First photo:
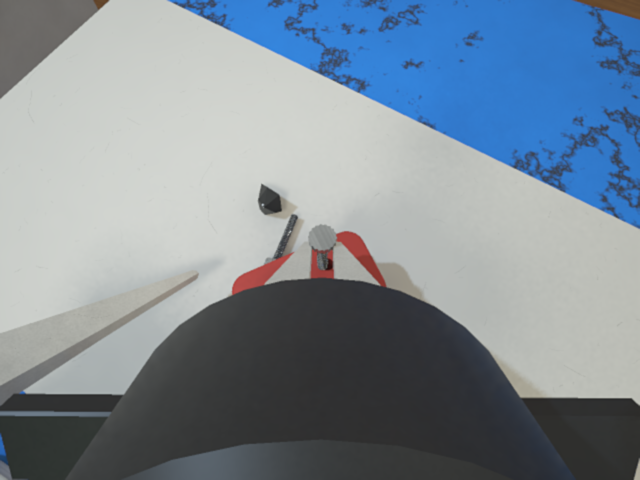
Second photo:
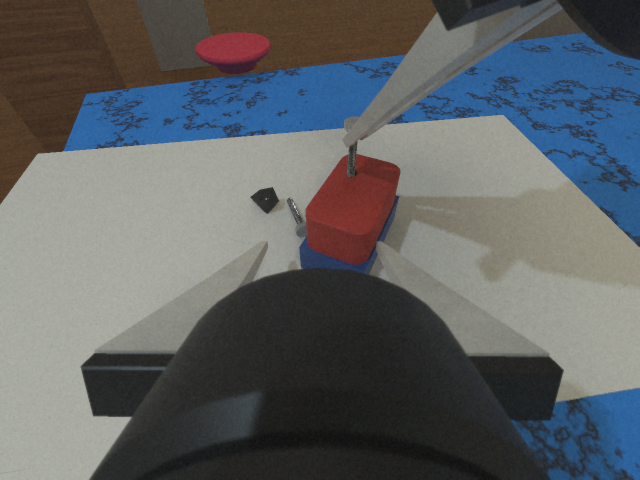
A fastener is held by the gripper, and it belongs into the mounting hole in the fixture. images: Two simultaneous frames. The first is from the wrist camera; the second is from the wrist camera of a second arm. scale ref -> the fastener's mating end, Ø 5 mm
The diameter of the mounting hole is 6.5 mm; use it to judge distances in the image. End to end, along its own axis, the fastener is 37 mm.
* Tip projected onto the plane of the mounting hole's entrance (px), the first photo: (322, 265)
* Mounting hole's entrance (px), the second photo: (352, 173)
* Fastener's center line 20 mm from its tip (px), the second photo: (352, 147)
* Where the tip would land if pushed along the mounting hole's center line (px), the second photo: (350, 175)
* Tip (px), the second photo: (350, 175)
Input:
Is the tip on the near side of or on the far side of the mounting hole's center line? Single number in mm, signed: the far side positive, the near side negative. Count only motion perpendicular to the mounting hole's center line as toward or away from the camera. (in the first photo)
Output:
-0.8
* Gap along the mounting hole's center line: 0.2 mm
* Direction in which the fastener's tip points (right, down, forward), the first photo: [0.00, 0.38, 0.93]
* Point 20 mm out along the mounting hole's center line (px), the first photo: (327, 249)
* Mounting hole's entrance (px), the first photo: (327, 264)
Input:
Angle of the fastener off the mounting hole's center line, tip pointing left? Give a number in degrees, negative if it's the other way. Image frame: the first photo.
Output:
0
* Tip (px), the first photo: (322, 265)
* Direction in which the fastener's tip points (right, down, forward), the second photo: [0.01, 0.65, 0.76]
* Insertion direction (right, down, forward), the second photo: [0.01, 0.65, 0.76]
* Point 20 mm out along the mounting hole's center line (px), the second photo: (354, 146)
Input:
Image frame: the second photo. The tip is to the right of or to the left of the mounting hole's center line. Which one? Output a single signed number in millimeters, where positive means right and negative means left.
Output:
-1.1
